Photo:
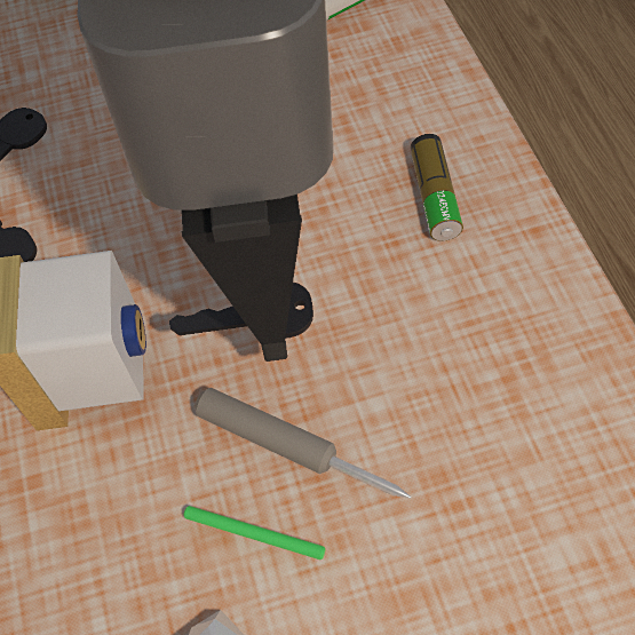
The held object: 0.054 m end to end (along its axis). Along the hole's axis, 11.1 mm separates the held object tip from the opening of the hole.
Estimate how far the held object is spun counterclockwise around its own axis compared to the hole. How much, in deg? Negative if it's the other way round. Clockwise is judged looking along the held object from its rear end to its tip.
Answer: 0
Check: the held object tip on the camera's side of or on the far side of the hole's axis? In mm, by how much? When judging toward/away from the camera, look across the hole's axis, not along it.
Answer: Unclear from this view: probably between 6.0 mm to the camera's side and 4.0 mm to the far side. A closer look or another angle would help.
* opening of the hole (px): (140, 329)
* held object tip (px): (170, 325)
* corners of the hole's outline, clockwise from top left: (139, 317), (141, 321), (141, 342), (139, 338)
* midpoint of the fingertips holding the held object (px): (271, 315)
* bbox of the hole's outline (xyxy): [139, 317, 141, 342]
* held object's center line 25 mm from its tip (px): (236, 316)
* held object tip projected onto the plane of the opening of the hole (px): (140, 329)
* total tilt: 0 deg
